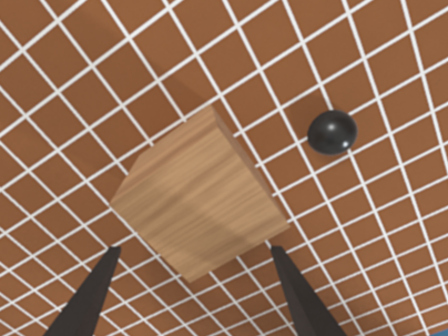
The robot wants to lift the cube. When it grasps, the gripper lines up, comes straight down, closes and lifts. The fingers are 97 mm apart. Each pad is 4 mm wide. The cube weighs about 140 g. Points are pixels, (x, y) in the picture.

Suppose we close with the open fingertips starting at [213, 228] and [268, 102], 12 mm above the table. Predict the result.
It slips out as the fingers close.
